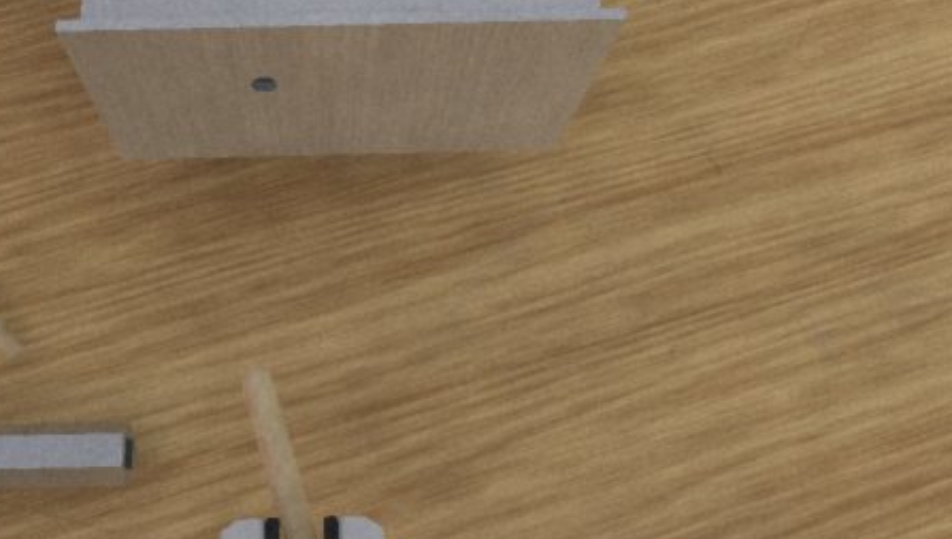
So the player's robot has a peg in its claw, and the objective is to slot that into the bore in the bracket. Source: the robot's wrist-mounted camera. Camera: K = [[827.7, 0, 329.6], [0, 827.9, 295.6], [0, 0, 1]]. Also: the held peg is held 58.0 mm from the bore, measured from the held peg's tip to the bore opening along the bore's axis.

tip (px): (252, 368)
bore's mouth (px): (264, 84)
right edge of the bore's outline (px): (277, 85)
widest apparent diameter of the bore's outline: 27 px
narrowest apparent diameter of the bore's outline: 14 px
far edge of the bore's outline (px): (264, 92)
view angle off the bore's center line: 58°
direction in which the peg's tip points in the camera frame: [-0.29, -0.92, 0.28]
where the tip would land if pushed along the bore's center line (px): (253, 62)

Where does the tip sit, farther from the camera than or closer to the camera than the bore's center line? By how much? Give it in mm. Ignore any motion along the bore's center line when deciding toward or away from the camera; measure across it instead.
closer, 7.4 mm

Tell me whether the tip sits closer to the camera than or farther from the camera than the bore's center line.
closer

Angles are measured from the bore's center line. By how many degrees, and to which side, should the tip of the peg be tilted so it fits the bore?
15° to the right

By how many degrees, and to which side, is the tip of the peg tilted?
15° to the left
